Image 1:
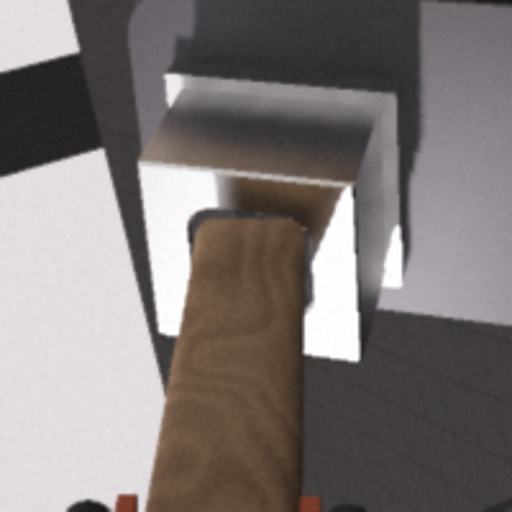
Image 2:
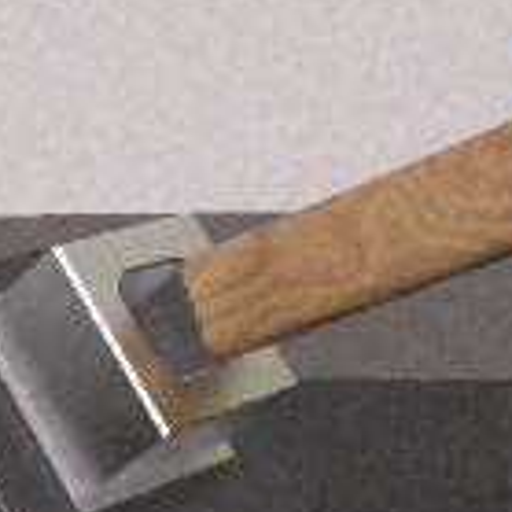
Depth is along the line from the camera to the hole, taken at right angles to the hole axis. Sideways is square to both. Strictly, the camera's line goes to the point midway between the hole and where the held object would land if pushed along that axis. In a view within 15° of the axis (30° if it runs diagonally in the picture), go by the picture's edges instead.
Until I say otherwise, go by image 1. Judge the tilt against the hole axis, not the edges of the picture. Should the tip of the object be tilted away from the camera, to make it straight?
No
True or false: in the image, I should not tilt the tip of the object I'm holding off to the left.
True
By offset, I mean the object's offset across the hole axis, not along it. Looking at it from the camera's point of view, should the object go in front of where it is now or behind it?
behind
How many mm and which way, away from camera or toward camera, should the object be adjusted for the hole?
3.1 mm away from the camera.
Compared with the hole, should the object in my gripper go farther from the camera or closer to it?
It should go farther from the camera.
